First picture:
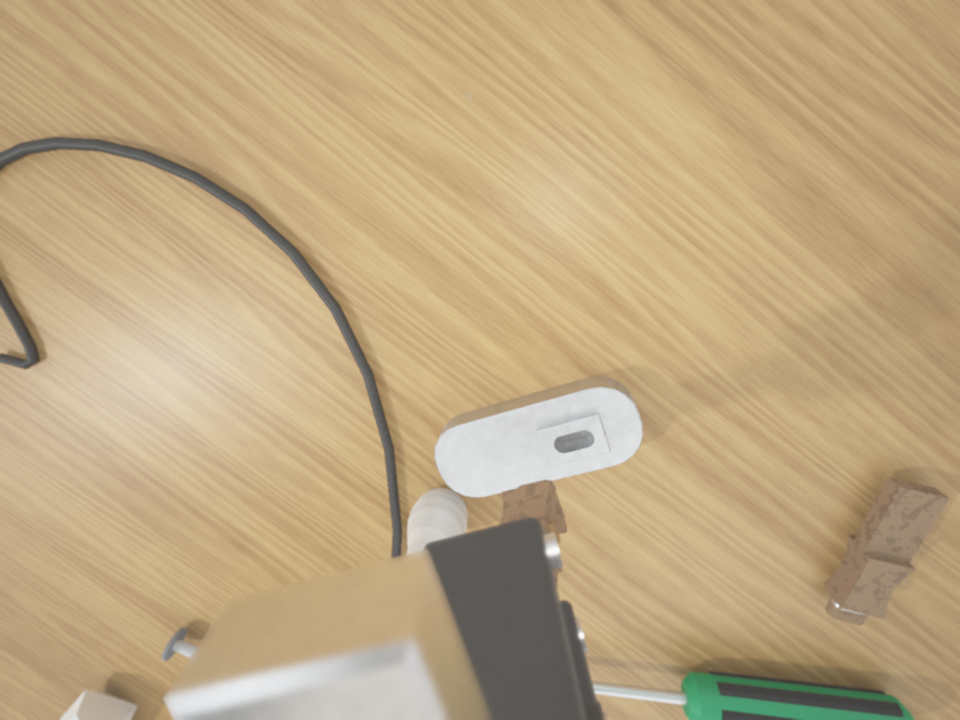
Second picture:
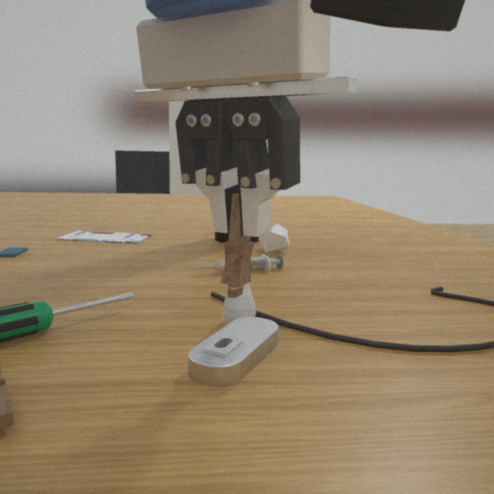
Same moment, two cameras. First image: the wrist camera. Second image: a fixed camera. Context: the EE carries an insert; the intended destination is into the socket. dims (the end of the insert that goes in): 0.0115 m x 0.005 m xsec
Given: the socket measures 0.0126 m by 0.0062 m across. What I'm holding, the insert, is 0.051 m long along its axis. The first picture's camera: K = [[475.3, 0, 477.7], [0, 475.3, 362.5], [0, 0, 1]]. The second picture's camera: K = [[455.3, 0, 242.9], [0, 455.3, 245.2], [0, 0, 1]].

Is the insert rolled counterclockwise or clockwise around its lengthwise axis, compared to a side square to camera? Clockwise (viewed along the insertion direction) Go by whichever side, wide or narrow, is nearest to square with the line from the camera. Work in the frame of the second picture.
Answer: Clockwise
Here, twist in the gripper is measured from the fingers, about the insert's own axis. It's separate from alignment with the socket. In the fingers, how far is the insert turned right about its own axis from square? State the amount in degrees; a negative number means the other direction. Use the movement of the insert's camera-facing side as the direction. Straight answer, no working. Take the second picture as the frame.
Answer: 5
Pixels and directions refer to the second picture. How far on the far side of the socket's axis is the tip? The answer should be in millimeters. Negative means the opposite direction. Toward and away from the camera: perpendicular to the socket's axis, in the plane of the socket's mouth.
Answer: 10
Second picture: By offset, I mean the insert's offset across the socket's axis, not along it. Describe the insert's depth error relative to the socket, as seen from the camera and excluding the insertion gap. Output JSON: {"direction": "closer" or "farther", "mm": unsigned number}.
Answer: {"direction": "farther", "mm": 10}
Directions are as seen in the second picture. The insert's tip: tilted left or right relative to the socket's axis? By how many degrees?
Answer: 4° left
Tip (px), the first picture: (535, 490)
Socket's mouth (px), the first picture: (574, 441)
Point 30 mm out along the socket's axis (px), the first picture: (578, 498)
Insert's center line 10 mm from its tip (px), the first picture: (532, 510)
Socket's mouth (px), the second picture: (223, 342)
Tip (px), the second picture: (235, 295)
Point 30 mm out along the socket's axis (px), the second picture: (224, 284)
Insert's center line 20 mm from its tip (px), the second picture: (238, 257)
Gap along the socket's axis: 21 mm
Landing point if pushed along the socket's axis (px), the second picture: (234, 334)
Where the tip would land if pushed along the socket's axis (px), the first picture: (538, 451)
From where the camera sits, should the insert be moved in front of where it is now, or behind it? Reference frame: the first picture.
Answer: in front
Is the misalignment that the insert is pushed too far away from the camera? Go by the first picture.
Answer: Yes
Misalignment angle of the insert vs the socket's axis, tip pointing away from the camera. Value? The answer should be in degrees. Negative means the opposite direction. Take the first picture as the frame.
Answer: 3
